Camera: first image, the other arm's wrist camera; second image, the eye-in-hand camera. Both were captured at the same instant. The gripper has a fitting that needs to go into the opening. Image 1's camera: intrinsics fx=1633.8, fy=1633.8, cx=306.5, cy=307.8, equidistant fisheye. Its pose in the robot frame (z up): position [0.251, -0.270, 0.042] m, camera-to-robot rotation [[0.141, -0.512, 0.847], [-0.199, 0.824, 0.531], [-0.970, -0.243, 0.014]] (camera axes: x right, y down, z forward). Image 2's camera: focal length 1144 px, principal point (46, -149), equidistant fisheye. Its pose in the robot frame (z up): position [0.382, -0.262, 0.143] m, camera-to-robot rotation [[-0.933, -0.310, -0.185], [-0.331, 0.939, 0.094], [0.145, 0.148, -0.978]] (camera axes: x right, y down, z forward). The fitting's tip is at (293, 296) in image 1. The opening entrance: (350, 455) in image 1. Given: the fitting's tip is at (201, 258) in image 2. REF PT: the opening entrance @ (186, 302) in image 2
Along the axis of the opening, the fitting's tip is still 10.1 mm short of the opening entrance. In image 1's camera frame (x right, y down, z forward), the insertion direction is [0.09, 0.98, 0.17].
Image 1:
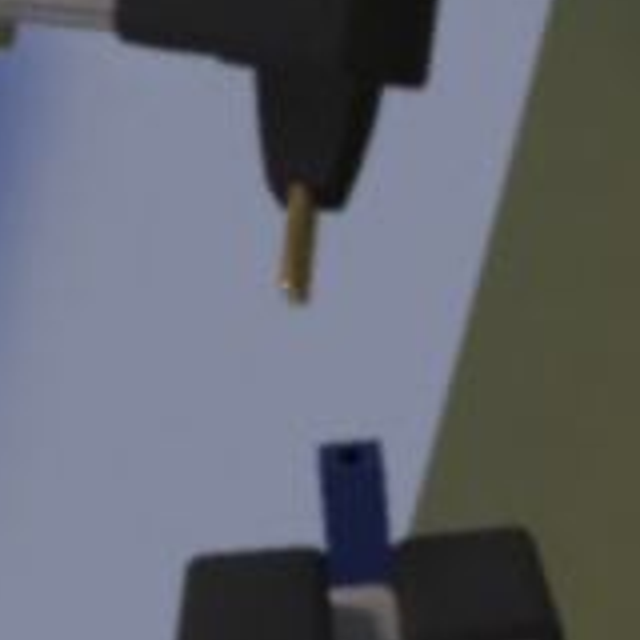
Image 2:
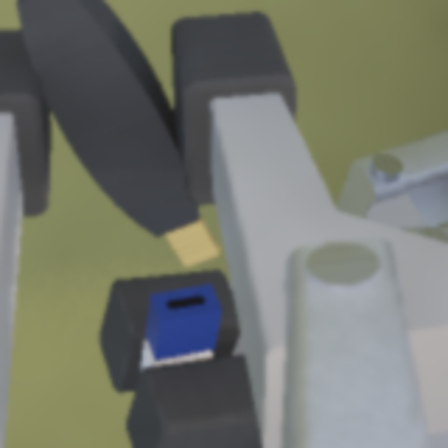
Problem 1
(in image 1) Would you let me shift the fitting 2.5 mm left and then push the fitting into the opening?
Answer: No. That move goes the wrong way. Swing the fitting's tail end 11 degrees left and 26 degrees closer to the camera, pivoting on its tip. Roll it 12 degrees counterclockwise, as seen from its tail end. Shift the fitting 2.5 mm right. Then guide it straight in.
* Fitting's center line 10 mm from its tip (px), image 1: (311, 143)
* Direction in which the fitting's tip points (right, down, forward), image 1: [-0.11, 0.95, -0.28]
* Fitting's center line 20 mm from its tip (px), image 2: (118, 117)
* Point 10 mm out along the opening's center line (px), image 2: (195, 241)
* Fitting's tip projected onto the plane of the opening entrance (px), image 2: (191, 319)
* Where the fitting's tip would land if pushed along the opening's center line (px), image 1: (309, 458)
